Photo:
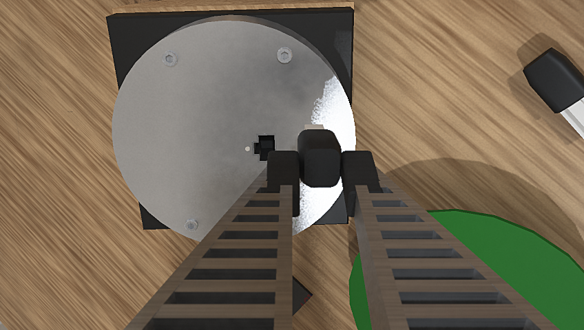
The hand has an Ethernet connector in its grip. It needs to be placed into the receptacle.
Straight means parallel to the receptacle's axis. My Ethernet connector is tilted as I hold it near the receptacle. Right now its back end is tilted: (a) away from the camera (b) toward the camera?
b
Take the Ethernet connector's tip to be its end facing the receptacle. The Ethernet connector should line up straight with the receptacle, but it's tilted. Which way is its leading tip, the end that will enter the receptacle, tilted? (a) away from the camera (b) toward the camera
a
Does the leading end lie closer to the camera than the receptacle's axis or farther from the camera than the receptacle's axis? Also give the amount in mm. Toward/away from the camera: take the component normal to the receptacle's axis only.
closer, 15 mm
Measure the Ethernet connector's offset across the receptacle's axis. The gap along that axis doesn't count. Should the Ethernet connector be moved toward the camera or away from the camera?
away from the camera
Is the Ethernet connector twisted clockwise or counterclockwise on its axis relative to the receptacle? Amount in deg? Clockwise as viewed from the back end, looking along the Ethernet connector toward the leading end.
clockwise, 1°
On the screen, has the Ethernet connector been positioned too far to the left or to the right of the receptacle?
It has been positioned too far to the right.
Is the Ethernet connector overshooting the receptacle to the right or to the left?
right
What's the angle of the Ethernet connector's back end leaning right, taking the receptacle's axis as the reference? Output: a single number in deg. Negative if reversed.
+1
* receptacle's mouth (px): (267, 148)
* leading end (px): (313, 139)
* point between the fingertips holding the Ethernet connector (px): (319, 162)
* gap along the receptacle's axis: 29 mm
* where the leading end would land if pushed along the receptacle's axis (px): (309, 115)
